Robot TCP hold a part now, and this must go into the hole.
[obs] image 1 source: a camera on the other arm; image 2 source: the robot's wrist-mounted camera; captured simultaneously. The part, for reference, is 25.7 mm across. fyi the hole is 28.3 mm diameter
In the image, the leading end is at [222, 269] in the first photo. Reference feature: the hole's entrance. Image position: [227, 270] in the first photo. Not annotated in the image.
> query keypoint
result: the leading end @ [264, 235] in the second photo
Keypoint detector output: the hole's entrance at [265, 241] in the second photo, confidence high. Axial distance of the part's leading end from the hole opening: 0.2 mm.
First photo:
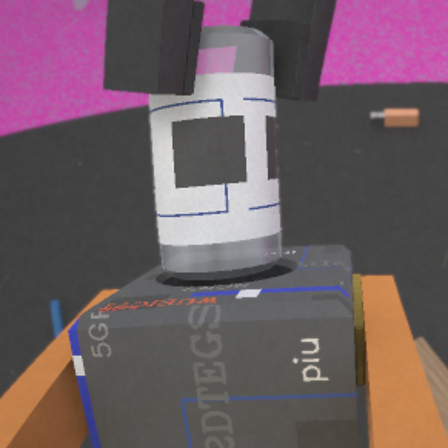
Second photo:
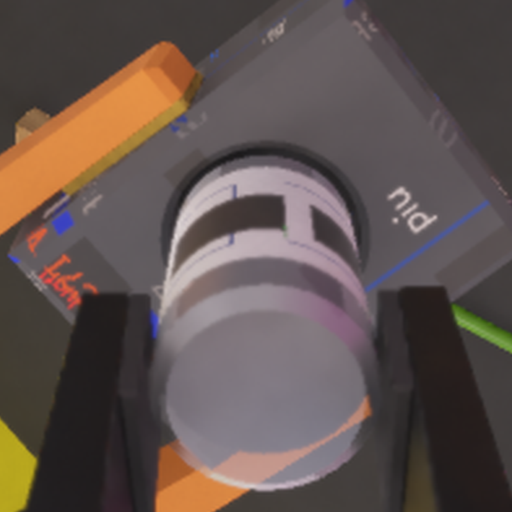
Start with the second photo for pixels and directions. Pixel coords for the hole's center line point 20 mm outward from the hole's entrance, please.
[267, 297]

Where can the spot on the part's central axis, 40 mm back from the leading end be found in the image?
[265, 360]

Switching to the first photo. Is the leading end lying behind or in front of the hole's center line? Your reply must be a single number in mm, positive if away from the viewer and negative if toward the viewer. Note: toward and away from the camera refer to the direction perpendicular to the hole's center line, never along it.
0.7

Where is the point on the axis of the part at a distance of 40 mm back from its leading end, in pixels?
[211, 81]

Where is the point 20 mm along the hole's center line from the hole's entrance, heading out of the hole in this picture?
[220, 176]

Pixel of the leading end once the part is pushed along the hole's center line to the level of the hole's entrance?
[223, 270]

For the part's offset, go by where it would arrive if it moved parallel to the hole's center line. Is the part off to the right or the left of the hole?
It's off to the left.

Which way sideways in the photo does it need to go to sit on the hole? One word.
right

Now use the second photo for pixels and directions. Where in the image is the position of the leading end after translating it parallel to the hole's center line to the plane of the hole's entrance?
[264, 234]
